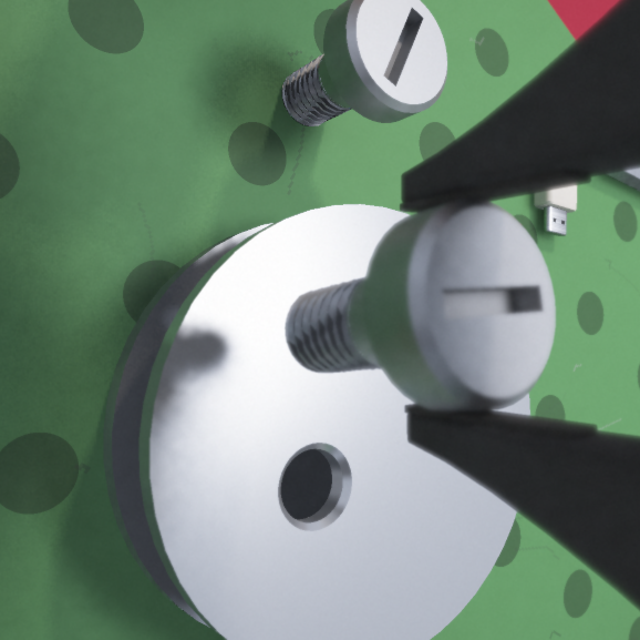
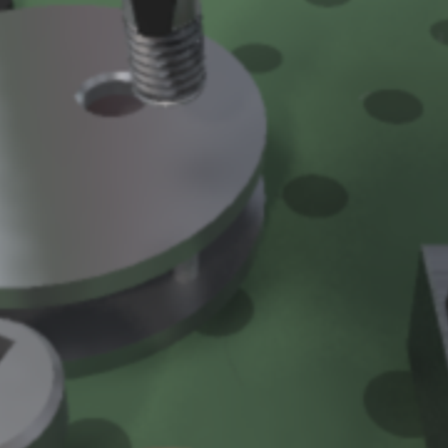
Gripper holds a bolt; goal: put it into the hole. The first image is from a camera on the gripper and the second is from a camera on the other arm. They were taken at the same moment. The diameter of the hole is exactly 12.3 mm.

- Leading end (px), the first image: [318, 331]
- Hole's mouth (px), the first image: [316, 486]
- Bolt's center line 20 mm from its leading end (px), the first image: [413, 315]
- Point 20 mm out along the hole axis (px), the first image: [388, 504]
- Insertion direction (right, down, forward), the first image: [-0.64, 0.06, 0.76]
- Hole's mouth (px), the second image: [114, 93]
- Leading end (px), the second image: [169, 84]
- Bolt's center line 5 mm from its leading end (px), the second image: [166, 59]
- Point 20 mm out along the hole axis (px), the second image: [107, 2]
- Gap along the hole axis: 19.9 mm
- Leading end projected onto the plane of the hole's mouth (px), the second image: [173, 181]
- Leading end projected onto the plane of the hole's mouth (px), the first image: [252, 336]
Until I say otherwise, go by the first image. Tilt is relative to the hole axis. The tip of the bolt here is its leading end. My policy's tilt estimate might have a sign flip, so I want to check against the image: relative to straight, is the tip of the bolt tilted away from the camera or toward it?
The tip is tilted toward the camera.
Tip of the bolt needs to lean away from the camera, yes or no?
Yes
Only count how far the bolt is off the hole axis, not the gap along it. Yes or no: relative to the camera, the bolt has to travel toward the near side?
No
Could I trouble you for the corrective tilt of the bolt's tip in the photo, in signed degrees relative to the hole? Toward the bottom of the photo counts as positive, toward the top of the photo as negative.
-4°
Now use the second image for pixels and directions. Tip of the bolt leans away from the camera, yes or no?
Yes
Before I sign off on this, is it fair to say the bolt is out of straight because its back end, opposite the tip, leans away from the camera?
No
